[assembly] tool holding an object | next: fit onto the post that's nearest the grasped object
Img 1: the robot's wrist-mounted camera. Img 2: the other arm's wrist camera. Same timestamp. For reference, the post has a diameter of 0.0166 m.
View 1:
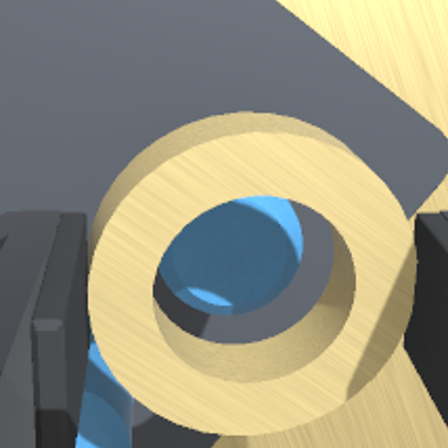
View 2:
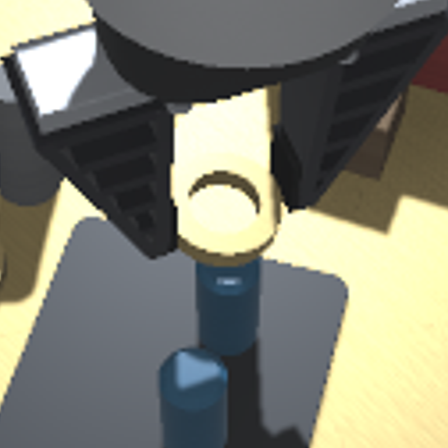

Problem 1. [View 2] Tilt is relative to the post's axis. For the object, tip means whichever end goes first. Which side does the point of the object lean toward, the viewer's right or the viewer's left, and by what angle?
The viewer's left, 6°
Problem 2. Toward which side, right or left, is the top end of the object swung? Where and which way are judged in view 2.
right
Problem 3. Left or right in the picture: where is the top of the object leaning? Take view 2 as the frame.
Right
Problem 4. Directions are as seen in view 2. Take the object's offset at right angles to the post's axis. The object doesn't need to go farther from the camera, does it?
No, it doesn't.
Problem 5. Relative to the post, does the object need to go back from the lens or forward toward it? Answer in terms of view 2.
Forward toward the lens, 4.1 mm.
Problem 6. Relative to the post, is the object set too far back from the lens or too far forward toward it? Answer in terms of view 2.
Too far back from the lens, 4.1 mm.
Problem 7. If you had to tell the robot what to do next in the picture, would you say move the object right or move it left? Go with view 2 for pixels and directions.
I'd say move it right.
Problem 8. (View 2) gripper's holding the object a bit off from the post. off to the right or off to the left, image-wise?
to the left
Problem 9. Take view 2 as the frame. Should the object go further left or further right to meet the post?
right
